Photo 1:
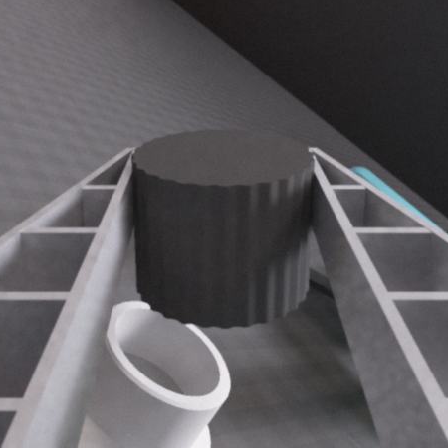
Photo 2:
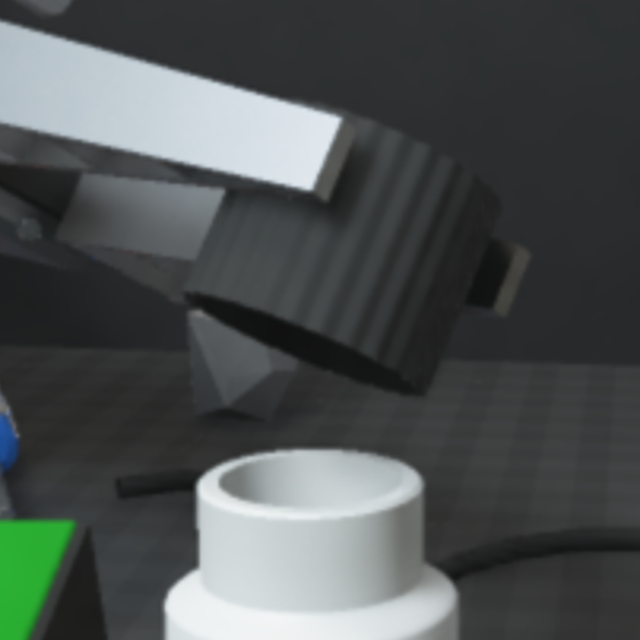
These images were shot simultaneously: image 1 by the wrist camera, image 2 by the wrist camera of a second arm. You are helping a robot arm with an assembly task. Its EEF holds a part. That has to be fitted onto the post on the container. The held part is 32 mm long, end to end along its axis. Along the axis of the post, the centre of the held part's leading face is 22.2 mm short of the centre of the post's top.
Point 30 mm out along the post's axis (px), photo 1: (232, 254)
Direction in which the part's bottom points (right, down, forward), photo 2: [-0.37, 0.92, -0.12]
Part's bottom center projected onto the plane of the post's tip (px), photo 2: (307, 483)
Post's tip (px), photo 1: (168, 349)
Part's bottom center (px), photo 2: (304, 346)
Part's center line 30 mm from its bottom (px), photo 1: (222, 161)
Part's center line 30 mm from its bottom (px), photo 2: (377, 170)
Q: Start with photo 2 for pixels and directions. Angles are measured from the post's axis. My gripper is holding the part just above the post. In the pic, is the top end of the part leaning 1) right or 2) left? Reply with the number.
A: 1
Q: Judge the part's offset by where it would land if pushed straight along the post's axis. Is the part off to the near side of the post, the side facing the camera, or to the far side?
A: near
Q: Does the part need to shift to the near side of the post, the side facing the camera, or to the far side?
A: far
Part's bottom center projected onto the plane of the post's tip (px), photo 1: (175, 350)
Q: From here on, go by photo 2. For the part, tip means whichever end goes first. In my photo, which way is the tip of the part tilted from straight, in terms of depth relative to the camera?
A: Toward the camera
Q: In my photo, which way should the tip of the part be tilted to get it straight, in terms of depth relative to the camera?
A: Away from the camera
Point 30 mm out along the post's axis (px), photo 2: (307, 293)
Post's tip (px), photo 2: (311, 479)
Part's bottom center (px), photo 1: (222, 281)
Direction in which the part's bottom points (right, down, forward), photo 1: [0.00, 0.95, 0.30]
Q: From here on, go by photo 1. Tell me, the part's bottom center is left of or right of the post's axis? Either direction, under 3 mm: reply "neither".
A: neither
